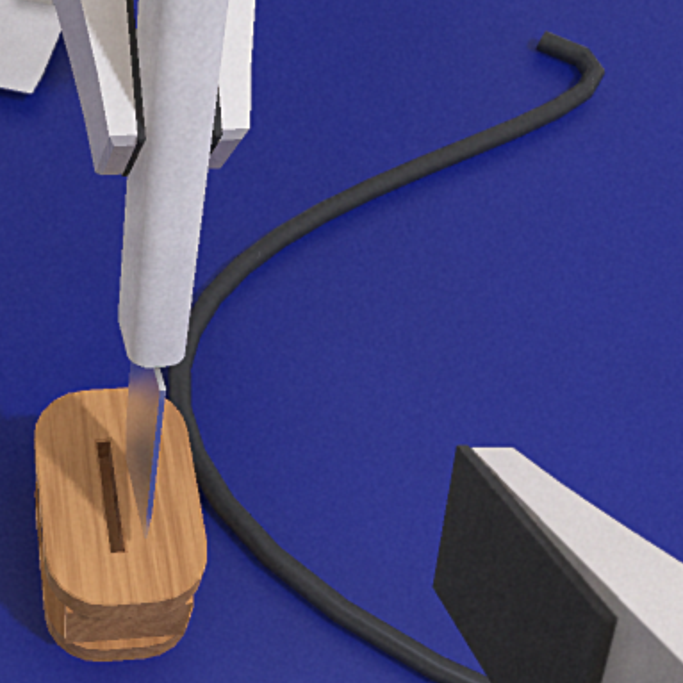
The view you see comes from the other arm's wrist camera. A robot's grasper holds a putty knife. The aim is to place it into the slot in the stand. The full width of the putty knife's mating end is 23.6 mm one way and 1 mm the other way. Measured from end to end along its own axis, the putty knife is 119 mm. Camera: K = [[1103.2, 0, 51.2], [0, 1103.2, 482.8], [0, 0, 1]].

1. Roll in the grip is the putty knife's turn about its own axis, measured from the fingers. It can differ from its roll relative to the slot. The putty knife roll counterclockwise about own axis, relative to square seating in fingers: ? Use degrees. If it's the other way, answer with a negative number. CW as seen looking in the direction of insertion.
0
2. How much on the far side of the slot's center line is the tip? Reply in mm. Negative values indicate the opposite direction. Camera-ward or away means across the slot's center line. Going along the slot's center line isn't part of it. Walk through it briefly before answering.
Tip at (135, 496), slot at (110, 494)
Gap along the axis ≈ 2.8 mm
Pushed straight in, it lands at (134, 503)
Its miss has a component of 5.6 px closer to the camera
Scale that way ≈ 4.36 px/mm
Offset = 5.6 / 4.36 = 1.3 mm
=> -1.3
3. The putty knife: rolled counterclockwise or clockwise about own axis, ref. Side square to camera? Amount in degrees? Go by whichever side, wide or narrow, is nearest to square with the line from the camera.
counterclockwise, 14°
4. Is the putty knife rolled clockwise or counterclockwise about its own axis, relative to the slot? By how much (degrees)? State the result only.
counterclockwise, 2°
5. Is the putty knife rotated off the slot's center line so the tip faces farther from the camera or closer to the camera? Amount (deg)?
closer, 13°
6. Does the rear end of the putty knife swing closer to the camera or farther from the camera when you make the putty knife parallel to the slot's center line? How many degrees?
closer, 13°
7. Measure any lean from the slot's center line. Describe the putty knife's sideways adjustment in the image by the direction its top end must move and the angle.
Right, 2°
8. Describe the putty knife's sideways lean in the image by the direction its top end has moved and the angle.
Left, 2°
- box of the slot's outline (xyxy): [96, 440, 125, 551]
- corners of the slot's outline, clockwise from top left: (96, 441), (110, 440), (125, 550), (110, 551)
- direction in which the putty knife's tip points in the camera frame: [-0.01, 0.68, 0.73]
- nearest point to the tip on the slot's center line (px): (111, 487)
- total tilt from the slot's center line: 13°
